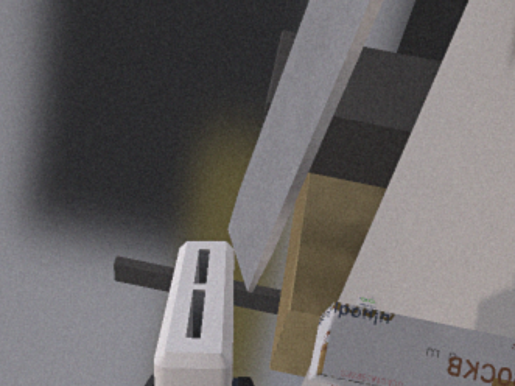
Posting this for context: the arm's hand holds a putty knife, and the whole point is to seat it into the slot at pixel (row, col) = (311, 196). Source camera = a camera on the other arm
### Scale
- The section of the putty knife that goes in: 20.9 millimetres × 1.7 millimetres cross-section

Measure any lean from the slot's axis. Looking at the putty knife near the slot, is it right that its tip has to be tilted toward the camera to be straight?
Yes
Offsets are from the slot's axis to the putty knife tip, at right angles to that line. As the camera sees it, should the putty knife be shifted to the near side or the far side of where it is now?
the far side
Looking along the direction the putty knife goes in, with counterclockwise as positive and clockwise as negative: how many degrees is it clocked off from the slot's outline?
12°
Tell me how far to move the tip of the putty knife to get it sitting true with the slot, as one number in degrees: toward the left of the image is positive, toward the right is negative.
-17°
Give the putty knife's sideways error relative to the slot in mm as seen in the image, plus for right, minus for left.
+8 mm
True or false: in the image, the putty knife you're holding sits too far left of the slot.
False
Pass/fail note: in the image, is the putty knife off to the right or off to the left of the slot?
Off to the right
